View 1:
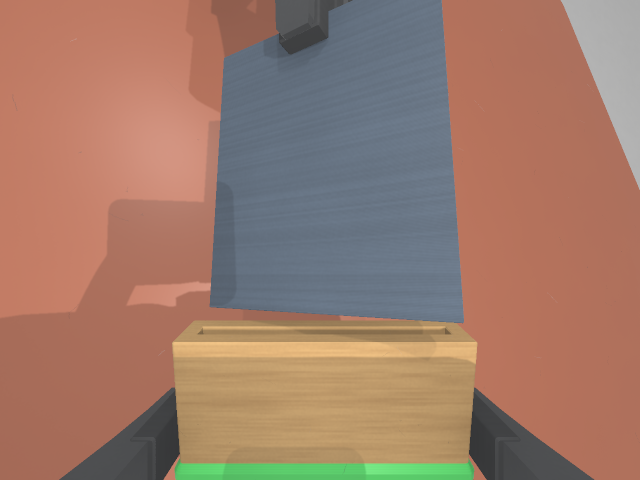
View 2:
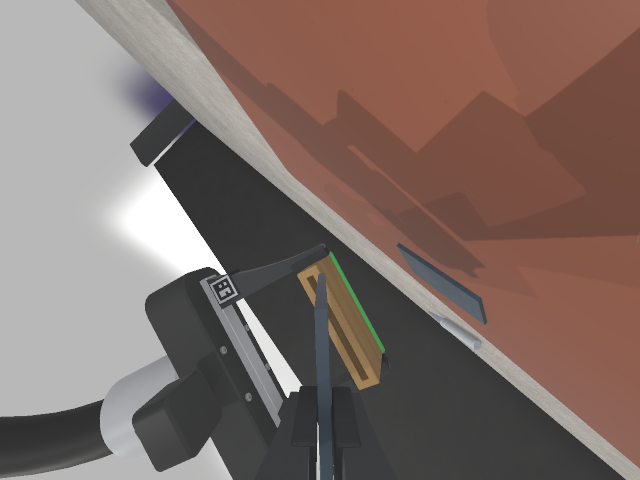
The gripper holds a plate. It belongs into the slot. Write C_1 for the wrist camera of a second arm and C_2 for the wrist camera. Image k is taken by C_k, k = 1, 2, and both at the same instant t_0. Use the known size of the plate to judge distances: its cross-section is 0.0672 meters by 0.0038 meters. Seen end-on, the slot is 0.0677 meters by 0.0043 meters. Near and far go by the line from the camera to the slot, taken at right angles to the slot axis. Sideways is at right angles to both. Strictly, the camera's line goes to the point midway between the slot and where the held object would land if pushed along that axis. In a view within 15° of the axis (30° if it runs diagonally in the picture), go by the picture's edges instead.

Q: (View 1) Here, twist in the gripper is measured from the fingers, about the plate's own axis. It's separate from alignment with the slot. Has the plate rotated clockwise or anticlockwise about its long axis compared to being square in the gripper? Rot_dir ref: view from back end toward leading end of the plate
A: Anticlockwise

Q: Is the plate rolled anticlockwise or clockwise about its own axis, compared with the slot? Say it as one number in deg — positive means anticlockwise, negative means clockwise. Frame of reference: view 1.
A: -27

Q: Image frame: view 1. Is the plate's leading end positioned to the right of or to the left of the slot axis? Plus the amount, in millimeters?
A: Left, 3 mm

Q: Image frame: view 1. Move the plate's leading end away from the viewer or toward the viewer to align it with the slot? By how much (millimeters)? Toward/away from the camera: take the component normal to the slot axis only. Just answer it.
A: Away, 6 mm

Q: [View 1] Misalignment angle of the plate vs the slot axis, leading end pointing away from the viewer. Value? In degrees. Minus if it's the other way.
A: -16
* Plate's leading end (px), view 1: (313, 312)
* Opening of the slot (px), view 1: (324, 330)
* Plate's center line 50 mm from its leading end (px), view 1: (314, 125)
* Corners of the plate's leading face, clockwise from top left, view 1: (209, 307), (219, 306), (464, 320), (464, 323)
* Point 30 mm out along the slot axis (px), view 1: (324, 220)
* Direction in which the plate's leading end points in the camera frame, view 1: [0.00, 0.99, -0.15]
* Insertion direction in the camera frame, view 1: [0.00, 0.99, 0.13]
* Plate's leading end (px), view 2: (323, 333)
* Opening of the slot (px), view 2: (337, 328)
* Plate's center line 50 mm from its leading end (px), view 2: (324, 374)
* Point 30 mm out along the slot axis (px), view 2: (325, 354)
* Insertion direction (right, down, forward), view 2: [0.26, -0.12, 0.96]
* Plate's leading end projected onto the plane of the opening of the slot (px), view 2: (326, 327)
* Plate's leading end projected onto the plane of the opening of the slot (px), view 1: (313, 340)
